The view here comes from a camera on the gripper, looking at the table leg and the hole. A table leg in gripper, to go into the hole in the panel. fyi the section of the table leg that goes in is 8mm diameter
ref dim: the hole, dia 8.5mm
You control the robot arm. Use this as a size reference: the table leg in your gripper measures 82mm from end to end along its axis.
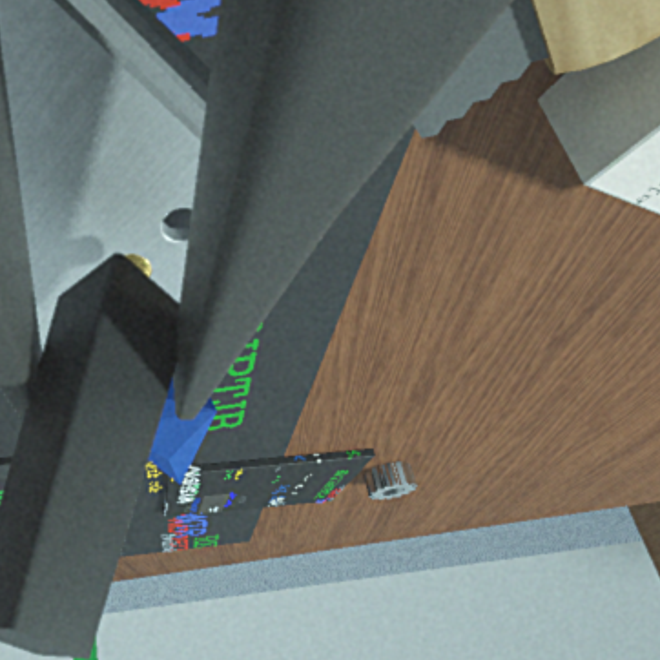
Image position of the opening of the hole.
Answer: [181, 225]
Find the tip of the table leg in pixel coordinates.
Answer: [134, 267]
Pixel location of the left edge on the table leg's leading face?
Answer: [117, 265]
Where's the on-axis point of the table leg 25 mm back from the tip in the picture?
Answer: [108, 358]
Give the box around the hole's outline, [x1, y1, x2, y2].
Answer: [161, 208, 201, 241]
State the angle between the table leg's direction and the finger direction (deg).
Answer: 91
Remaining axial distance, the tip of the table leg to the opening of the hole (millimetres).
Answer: 8.3 mm
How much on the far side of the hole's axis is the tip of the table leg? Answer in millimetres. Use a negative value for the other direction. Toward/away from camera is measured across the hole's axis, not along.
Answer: 2.5
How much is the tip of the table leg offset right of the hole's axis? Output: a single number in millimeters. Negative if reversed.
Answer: -10.6
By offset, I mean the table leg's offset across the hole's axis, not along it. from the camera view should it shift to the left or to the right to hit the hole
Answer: to the right
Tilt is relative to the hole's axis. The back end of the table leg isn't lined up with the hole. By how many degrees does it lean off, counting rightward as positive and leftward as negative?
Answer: -13°
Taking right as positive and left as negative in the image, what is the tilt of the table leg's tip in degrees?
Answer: 13°
